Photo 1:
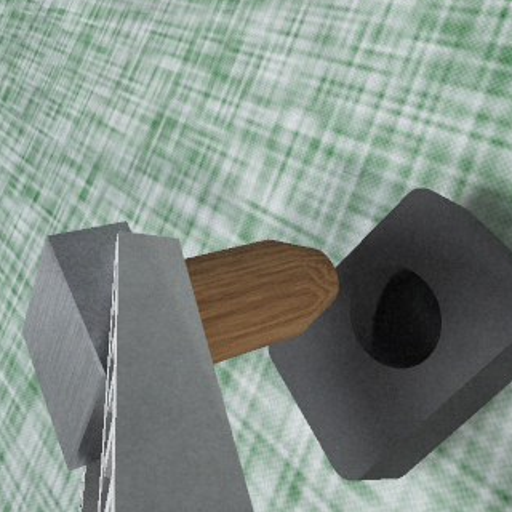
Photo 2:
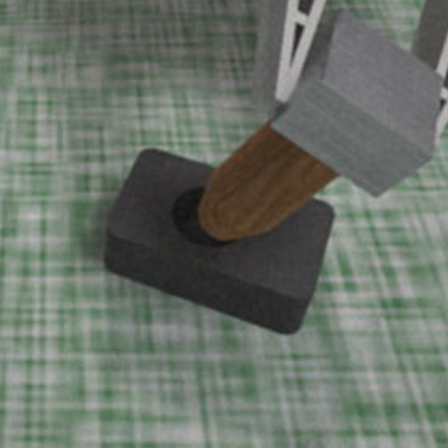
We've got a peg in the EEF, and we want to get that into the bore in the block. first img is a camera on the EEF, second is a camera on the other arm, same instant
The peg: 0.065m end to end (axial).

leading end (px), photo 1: (318, 275)
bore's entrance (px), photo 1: (393, 315)
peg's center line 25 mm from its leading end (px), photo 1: (231, 300)
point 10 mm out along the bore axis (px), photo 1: (371, 309)
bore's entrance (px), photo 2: (209, 216)
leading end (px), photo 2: (217, 219)
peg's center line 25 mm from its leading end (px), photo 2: (273, 172)
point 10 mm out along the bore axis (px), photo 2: (213, 194)
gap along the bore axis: 14.4 mm
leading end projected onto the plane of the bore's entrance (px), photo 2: (210, 250)
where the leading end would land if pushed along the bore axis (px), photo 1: (350, 285)
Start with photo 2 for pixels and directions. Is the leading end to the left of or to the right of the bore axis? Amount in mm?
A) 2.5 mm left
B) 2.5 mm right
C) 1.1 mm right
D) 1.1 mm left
B
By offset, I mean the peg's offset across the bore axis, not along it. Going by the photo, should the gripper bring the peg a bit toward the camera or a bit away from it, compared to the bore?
A bit away from the camera, 11.7 mm.
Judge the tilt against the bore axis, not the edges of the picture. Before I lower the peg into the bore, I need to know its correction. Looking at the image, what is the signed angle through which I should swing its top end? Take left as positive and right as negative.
25.4°
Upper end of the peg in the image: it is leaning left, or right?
right
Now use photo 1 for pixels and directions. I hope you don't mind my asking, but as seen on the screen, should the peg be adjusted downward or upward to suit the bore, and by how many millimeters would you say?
Downward, 3.8 mm
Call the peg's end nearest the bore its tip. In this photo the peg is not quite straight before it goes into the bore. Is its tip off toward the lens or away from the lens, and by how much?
Toward the lens, 11.9°
